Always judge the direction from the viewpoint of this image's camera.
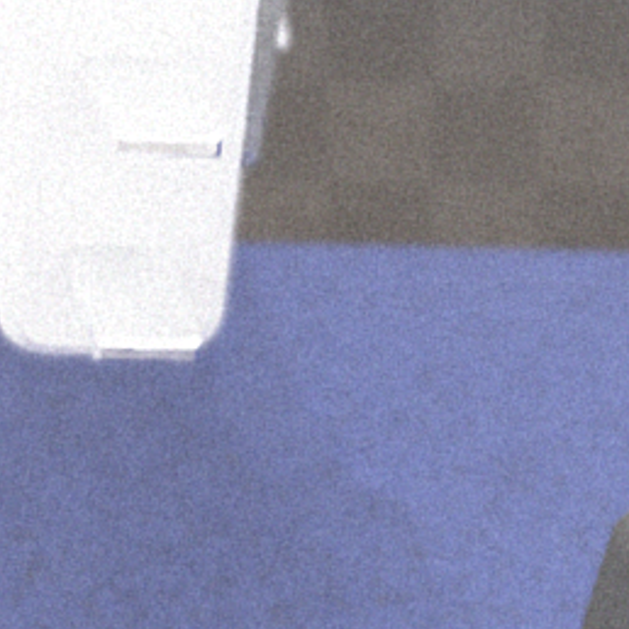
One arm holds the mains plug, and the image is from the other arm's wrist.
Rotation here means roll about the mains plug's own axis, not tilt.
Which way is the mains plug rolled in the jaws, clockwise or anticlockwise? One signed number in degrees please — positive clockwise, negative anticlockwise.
+7.7
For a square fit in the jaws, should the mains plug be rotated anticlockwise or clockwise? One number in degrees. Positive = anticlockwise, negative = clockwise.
+7.7
